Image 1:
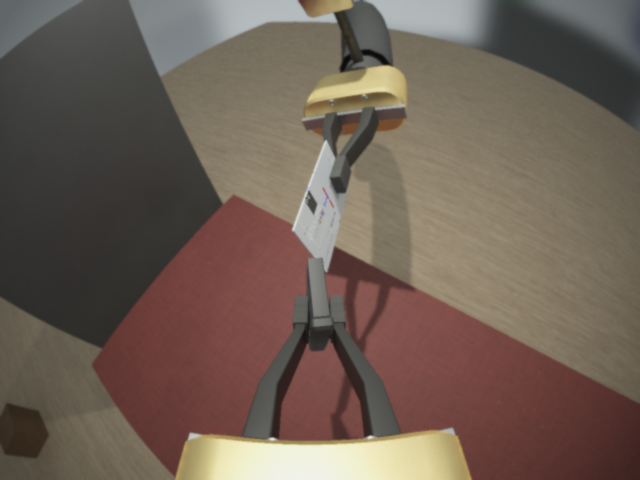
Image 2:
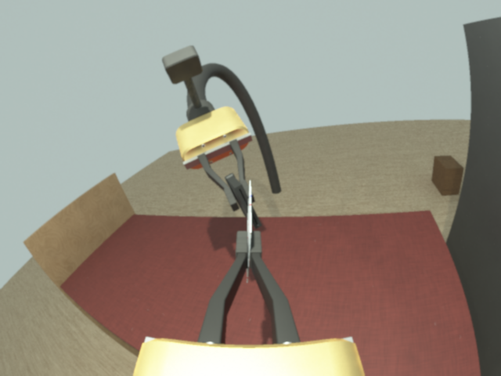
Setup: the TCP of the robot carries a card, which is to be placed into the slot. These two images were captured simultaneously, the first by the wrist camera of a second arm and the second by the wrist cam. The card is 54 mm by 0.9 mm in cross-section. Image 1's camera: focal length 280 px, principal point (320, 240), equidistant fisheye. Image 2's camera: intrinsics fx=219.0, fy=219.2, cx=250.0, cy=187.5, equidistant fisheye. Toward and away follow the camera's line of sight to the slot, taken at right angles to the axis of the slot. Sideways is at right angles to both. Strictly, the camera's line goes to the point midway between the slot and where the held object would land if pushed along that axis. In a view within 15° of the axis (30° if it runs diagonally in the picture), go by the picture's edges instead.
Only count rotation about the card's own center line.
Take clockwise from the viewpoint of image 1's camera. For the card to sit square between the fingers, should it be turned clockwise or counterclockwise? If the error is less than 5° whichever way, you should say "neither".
neither

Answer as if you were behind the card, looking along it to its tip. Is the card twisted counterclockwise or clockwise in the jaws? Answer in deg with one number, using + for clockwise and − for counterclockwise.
+3
